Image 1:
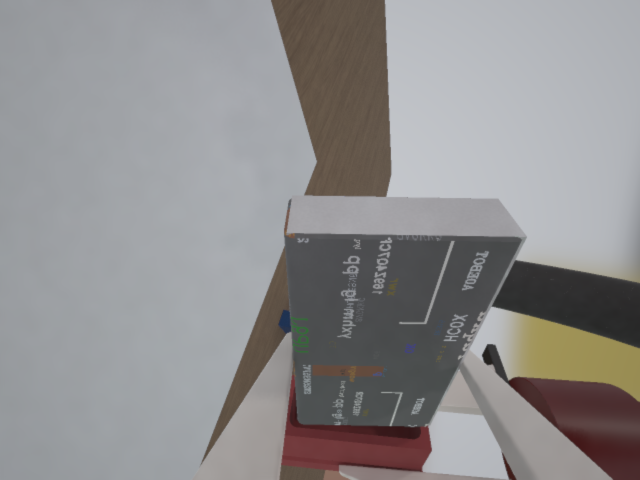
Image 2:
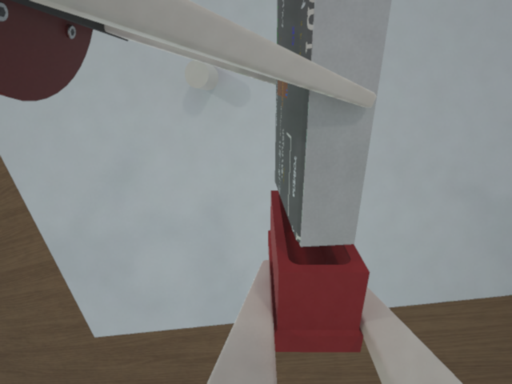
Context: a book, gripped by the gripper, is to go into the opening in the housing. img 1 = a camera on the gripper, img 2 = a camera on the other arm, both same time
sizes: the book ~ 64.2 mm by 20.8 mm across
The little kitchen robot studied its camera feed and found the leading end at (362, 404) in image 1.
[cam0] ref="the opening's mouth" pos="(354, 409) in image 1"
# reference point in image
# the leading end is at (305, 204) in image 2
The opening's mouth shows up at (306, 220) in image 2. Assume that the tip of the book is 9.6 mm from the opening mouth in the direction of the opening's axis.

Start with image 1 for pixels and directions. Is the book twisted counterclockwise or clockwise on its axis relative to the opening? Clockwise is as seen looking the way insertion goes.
counterclockwise
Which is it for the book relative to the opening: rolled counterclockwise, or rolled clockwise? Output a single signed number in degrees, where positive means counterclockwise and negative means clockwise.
4
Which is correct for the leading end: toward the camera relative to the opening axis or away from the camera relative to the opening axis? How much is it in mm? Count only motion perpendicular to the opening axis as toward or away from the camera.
toward, 1 mm
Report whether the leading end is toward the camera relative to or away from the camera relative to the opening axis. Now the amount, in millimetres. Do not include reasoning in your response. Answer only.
toward, 1 mm
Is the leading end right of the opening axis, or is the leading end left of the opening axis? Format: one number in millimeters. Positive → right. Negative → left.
3
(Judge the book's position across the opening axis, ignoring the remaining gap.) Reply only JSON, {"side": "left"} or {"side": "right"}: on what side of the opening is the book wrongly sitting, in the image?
{"side": "right"}
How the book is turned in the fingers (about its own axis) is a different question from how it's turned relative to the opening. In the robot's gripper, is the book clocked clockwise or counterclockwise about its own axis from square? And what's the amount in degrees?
0°
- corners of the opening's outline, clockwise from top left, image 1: (295, 382), (415, 393), (422, 440), (288, 426)
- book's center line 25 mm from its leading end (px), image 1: (366, 379)
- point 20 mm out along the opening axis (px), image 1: (357, 390)
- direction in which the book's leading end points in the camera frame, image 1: [-0.01, 0.78, 0.63]
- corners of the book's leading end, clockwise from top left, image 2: (275, 181), (309, 180), (353, 243), (300, 245)
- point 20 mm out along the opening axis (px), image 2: (309, 181)
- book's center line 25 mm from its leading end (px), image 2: (309, 151)
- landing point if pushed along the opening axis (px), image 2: (304, 223)
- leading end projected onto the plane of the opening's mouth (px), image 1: (360, 412)
